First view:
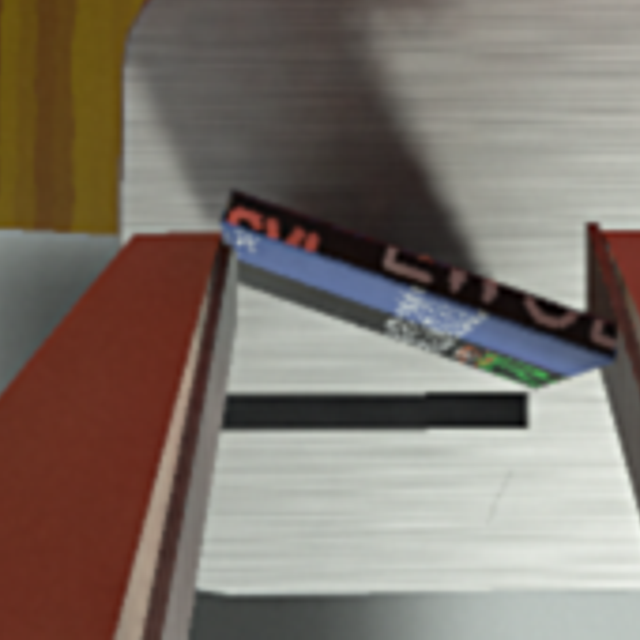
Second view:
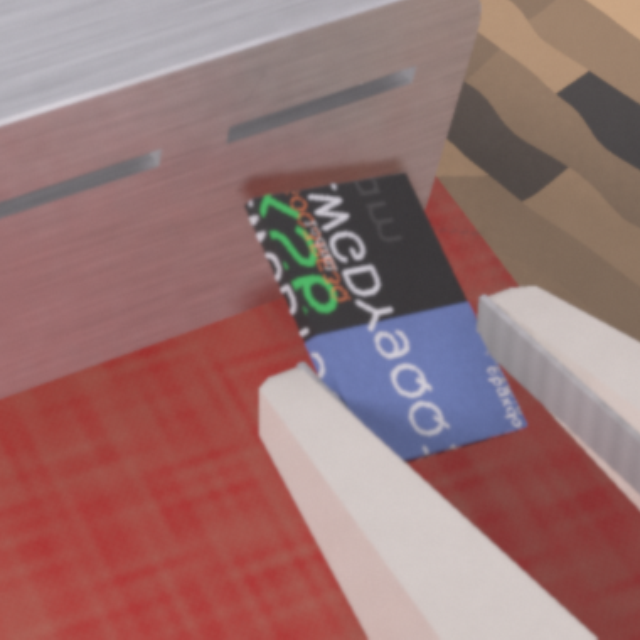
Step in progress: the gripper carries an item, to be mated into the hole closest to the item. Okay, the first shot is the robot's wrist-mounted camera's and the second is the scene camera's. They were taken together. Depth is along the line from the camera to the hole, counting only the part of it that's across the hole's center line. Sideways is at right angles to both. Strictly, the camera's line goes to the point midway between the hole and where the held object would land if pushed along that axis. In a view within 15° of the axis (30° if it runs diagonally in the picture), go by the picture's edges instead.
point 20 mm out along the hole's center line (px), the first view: [375, 515]
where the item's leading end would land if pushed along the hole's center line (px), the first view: [388, 303]

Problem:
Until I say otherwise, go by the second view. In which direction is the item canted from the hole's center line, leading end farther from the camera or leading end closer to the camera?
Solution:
closer
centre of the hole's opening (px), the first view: [373, 411]
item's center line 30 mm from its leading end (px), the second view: [439, 433]
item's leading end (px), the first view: [389, 322]
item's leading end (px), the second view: [326, 187]

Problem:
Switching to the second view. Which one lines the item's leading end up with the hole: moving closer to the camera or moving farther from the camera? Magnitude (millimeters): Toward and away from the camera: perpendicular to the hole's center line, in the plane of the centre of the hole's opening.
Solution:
closer, 6.4 mm

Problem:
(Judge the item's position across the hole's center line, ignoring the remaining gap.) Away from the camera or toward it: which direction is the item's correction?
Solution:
Toward the camera.
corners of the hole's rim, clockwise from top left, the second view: [229, 126], [416, 65], [411, 83], [225, 144]
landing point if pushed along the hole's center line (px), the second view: [302, 156]
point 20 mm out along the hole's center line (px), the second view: [422, 228]
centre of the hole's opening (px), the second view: [322, 104]

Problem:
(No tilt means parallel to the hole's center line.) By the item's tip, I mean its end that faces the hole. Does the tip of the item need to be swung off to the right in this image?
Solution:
No.

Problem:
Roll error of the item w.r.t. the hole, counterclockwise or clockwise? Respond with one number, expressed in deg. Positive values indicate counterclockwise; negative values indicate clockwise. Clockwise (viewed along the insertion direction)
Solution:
-19

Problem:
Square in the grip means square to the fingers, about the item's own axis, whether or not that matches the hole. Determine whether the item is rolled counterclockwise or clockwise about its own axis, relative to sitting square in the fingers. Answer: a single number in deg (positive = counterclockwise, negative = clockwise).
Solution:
-19
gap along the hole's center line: 5.2 mm
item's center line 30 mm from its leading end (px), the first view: [417, 277]
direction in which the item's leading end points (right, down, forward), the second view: [-0.33, -0.86, 0.39]

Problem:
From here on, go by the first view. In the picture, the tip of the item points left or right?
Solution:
left

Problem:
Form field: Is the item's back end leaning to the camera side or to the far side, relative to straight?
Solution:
The back end leans 20° to the camera side.

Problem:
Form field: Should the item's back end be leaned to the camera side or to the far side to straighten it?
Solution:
The back end should be leaned 20° to the far side.
